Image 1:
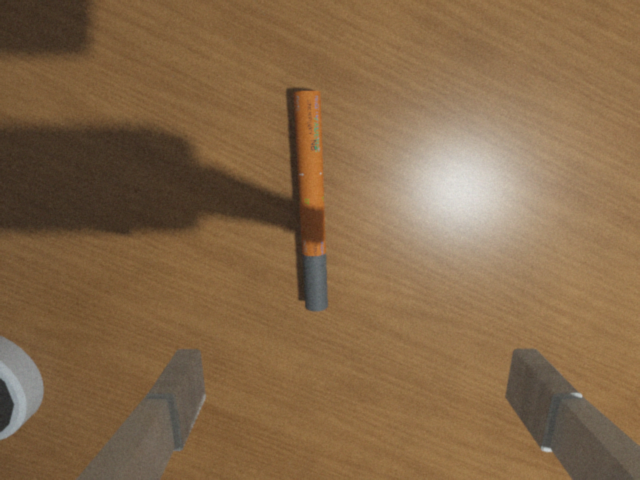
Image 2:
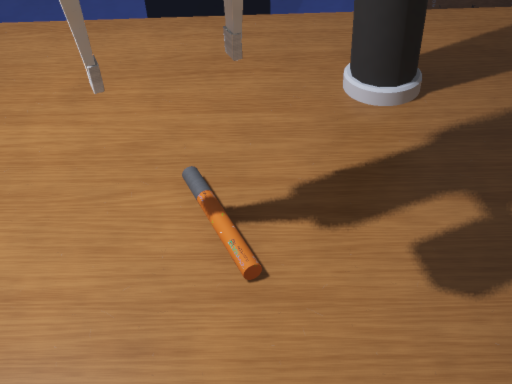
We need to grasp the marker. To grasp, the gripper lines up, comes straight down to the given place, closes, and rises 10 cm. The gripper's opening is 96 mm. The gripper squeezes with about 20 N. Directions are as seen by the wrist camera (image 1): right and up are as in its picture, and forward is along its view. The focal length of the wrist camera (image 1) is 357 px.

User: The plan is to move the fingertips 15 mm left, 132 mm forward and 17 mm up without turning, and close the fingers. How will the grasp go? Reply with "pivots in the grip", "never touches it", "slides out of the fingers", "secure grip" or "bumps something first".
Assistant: secure grip

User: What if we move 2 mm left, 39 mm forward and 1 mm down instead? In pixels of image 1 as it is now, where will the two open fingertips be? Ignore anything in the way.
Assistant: [228, 341] and [454, 341]

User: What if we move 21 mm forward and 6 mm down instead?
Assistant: [222, 368] and [478, 368]

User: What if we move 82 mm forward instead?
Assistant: [252, 317] and [428, 317]

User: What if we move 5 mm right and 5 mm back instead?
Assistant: [216, 379] and [534, 379]
